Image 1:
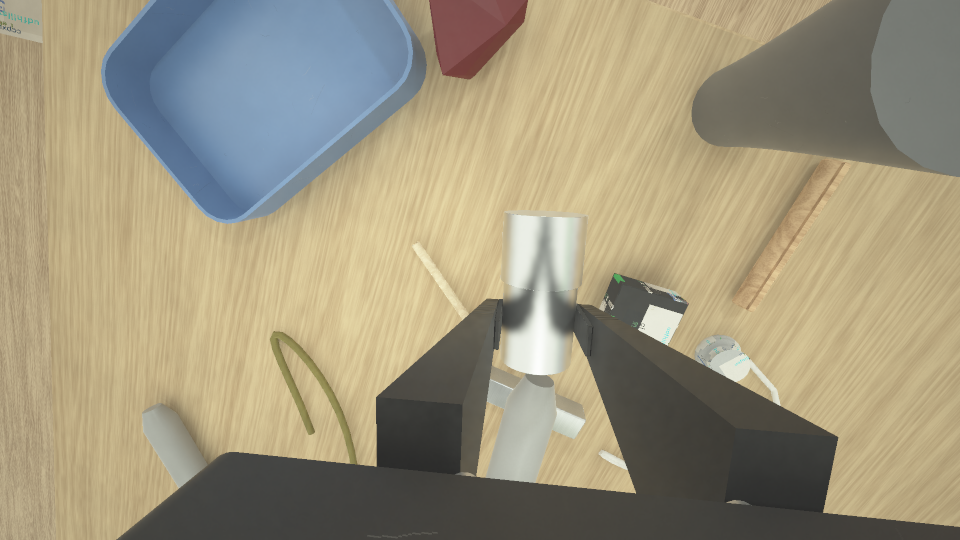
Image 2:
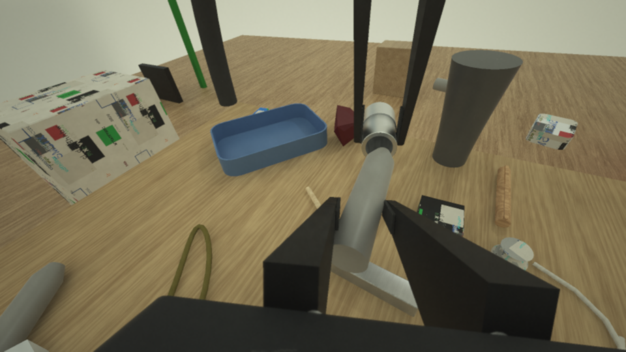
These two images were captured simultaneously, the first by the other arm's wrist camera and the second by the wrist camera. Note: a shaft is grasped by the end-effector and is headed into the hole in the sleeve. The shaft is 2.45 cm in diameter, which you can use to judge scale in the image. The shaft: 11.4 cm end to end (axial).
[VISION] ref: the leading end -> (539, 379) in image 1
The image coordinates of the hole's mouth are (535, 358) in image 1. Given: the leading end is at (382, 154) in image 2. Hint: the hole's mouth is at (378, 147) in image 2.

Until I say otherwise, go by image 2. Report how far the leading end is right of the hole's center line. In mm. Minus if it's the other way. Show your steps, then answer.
Leading end at (382, 154), hole at (378, 147)
Gap along the axis ≈ 10.4 mm
Pushed straight in, it lands at (382, 148)
Its miss has a component of 3.2 px right
Scale that way ≈ 1.12 px/mm
Offset = 3.2 / 1.12 = 2.9 mm
Answer: 2.9
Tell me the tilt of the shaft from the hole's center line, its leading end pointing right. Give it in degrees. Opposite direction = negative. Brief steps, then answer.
Leading end at (382, 154)
50 mm back along its center line: (370, 188)
If it were straight, that would be at (383, 190)
The difference has a component of 13.1 px left
At about 1.39 px/mm, that's 13.1 / 1.39 = 9.4 mm
Its tail end leans asin(9.4 / 50) = 11° that way, so its leading end points right
Answer: 11
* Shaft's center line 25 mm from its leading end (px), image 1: (526, 423)
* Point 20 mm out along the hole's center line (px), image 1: (532, 396)
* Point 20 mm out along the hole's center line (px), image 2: (379, 159)
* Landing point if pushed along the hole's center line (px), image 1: (541, 358)
